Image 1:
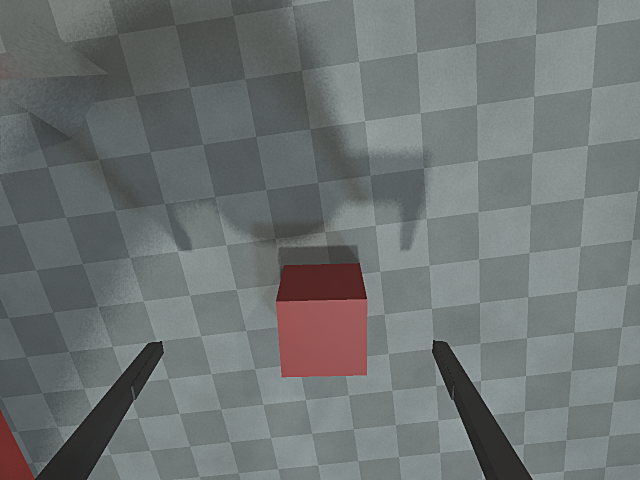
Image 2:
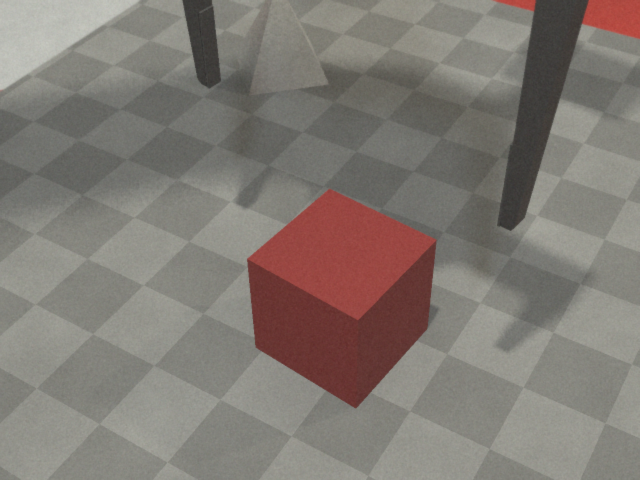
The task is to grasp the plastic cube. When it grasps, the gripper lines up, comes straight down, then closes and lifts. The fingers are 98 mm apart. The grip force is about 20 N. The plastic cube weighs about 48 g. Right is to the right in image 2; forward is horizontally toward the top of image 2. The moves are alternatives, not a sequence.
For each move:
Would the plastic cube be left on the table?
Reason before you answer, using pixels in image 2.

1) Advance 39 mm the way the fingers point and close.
Open fingertips: [226, 186] and [484, 325]
Their height above the table: 22 mm
Way in: clear.
The fingers overlap it by 15 mm from their tips.
Width at the pads: 38 mm
Once gripped, the pads press on it about 5° from head-on.
Weight: about 48 g
Center of mass: [342, 295], 13 mm horizontally from the middle of where it's gripped
The pads can hold that.
Answer: No

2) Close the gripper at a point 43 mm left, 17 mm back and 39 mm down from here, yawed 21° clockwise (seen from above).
Open fingertips: [134, 196] and [277, 410]
Their height above the table: 23 mm
Way in: clear.
Between the pads: nothing. They close 9 mm to the side of it.
Answer: Yes

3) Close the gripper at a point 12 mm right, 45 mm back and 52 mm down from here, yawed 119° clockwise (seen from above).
Open fingertips: [221, 455] and [545, 345]
Their height above the table: 9 mm
Way in: clear.
Between the pads: nothing. They close 4 mm to the side of it.
Answer: Yes

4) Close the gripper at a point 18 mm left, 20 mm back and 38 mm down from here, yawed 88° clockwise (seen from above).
Open fingertips: [162, 410] and [378, 206]
Their height above the table: 23 mm
Way in: clear.
The fingers overlap it by 14 mm from their tips.
Width at the pads: 38 mm
Once gripped, the pads press on it about 10° from head-on.
Weight: about 48 g
Center of mass: [342, 295], 11 mm horizontally from the middle of where it's gripped
The pads can hold that.
Answer: No

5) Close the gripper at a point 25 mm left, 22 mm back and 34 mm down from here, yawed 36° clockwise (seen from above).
Open fingertips: [225, 185] and [302, 432]
Their height above the table: 27 mm
Way in: clear.
The fingers overlap it by 11 mm from their tips.
They meet a corner or a slope.
That's too steep for friction to hold.
Answer: Yes

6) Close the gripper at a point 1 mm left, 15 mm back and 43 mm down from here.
Open fingertips: [221, 226] and [487, 378]
Their height above the table: 18 mm
Way in: clear.
The fingers overlap it by 20 mm from their tips.
Width at the pads: 37 mm
Once gripped, the pads press on it head-on.
Weight: about 48 g
Center of mass: [342, 295], 1 mm horizontally from the middle of where it's gripped
The pads can hold that.
Answer: No
